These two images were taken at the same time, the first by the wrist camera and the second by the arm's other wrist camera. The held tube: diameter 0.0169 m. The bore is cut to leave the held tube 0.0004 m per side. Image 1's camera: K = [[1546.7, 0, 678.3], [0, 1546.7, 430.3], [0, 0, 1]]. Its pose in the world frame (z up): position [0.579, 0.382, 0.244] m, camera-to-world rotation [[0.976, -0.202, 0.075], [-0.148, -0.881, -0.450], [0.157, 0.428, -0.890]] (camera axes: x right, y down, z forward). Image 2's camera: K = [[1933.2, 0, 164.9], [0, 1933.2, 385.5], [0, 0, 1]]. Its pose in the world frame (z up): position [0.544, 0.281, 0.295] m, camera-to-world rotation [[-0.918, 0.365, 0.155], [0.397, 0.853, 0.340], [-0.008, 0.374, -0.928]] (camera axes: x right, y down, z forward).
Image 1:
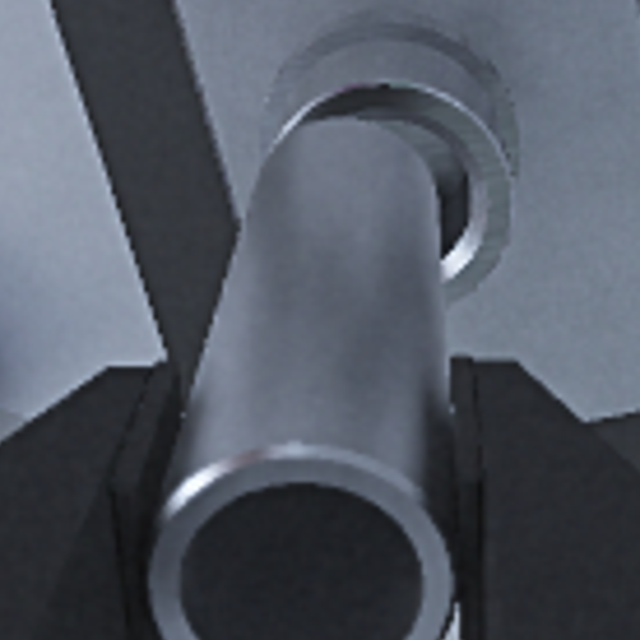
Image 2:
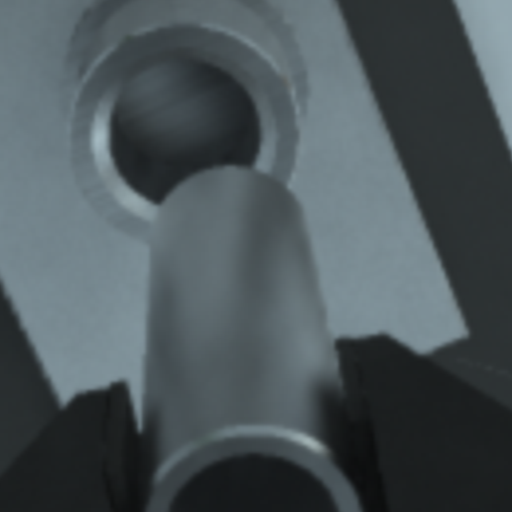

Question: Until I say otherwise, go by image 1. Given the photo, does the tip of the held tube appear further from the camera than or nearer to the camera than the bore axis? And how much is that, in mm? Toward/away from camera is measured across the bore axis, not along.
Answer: Nearer, 6.0 mm
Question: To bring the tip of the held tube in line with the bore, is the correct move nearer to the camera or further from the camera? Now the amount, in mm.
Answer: Further, 6.0 mm
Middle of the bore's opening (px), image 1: (389, 205)
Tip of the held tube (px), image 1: (346, 207)
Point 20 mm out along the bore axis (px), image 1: (388, 266)
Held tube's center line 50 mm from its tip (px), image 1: (320, 440)
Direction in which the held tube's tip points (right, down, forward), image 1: [-0.16, -0.43, 0.89]
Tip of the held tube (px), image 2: (230, 244)
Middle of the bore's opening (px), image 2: (184, 139)
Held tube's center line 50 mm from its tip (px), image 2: (245, 433)
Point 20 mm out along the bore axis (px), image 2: (184, 188)
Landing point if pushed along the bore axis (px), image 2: (226, 186)
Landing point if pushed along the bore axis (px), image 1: (353, 146)
